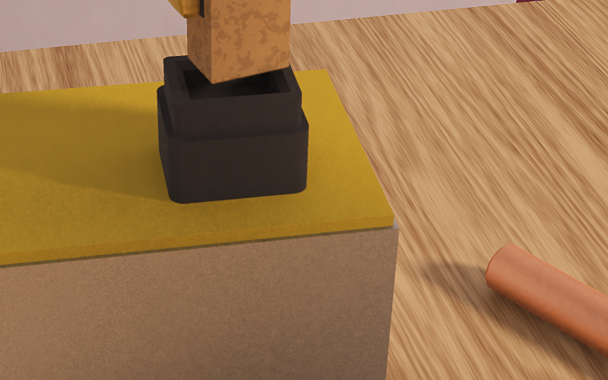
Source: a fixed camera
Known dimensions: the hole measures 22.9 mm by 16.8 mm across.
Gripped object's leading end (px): (238,64)
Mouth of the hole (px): (231,76)
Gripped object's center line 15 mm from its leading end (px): (238,10)
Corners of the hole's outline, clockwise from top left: (182,63), (269,57), (281,88), (191,95)
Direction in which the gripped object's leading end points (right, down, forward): [-0.03, 0.83, 0.56]
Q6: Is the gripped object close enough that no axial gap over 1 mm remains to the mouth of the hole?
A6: No
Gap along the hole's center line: 3 mm
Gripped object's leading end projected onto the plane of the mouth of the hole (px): (238,74)
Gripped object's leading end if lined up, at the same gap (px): (231,66)
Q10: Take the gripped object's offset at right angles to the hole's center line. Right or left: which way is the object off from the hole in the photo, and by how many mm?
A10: Right, 2 mm
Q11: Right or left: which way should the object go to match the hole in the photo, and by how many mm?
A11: Left, 2 mm
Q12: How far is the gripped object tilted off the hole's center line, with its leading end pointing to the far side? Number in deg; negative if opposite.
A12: 0
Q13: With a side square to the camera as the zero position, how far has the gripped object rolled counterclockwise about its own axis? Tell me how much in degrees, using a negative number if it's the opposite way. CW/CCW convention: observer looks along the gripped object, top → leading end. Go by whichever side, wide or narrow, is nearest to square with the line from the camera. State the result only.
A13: 25
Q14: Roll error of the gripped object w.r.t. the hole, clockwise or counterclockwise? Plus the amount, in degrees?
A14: Counterclockwise, 16°
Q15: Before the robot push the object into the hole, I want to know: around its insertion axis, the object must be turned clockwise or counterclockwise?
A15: Clockwise
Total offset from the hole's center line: 2 mm
